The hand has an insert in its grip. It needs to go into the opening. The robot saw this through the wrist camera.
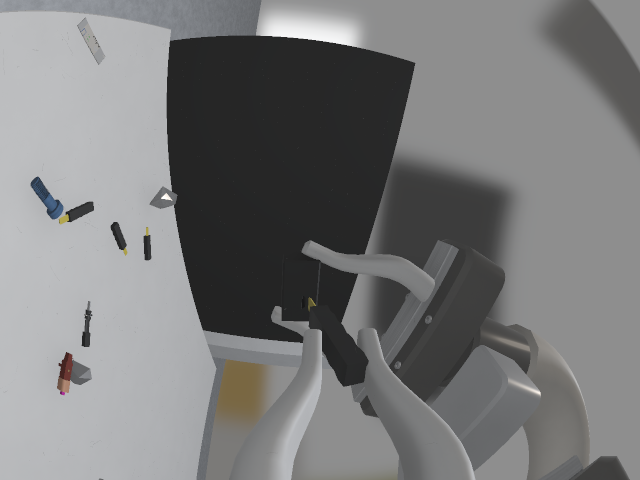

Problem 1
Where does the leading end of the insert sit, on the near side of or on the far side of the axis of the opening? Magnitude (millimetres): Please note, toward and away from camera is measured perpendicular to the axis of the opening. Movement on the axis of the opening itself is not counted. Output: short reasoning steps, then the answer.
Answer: Tip at (309, 302), opening at (303, 302)
Gap along the axis ≈ 6.3 mm
Pushed straight in, it lands at (308, 297)
Its miss has a component of 3.4 px to the near side
Scale that way ≈ 1.68 px/mm
Offset = 3.4 / 1.68 = 2.0 mm
=> Near side, 2.0 mm

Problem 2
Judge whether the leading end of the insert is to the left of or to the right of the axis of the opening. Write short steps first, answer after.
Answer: Tip at (309, 302), opening at (303, 302)
Gap along the axis ≈ 6.3 mm
Pushed straight in, it lands at (308, 297)
Its miss has a component of 5.5 px right
Scale that way ≈ 1.86 px/mm
Offset = 5.5 / 1.86 = 3.0 mm
=> Right

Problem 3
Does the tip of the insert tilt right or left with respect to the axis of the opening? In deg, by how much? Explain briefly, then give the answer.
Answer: Tip at (309, 302)
50 mm back along its center line: (348, 363)
If it were straight, that would be at (325, 361)
The difference has a component of 22.3 px right
At about 2.9 px/mm, that's 22.3 / 2.9 = 7.7 mm
Its rear end leans asin(7.7 / 50) = 9° that way, so its tip points left
=> Left, 9°
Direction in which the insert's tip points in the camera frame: [-0.31, -0.22, 0.92]
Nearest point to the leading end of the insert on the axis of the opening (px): (304, 307)
